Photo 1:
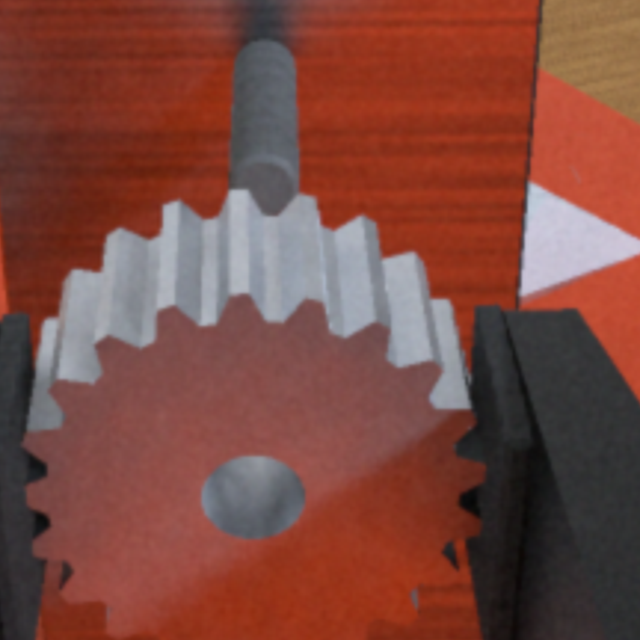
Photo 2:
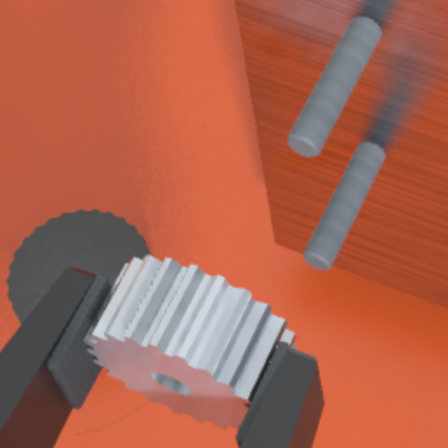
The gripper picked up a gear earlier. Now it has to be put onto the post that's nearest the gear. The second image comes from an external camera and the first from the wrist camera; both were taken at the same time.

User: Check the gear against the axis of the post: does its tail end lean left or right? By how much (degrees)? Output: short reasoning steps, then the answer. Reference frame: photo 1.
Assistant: Leading end at (251, 383)
10 mm back along its center line: (252, 466)
If it were straight, that would be at (250, 463)
The difference has a component of 2.8 px right
At about 15.39 px/mm, that's 2.8 / 15.39 = 0.2 mm
Its tail end leans asin(0.2 / 10) = 1° that way, so its leading end points left
Answer: 1 degree right
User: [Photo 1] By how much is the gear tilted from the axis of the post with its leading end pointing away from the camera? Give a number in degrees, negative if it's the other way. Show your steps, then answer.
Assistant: Leading end at (251, 383)
10 mm back along its center line: (252, 466)
If it were straight, that would be at (250, 463)
The difference has a component of 3.5 px away from the camera
At about 12.75 px/mm, that's 3.5 / 12.75 = 0.3 mm
Its tail end leans asin(0.3 / 10) = 2° that way, so its leading end points towards the camera
Answer: -2
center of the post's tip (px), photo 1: (264, 189)
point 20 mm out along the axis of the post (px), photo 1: (263, 302)
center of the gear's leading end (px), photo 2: (210, 307)
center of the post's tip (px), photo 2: (301, 148)
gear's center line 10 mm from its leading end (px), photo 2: (181, 363)
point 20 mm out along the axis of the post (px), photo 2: (249, 246)
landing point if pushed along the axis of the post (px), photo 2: (297, 145)
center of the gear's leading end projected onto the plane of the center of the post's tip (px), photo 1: (254, 187)
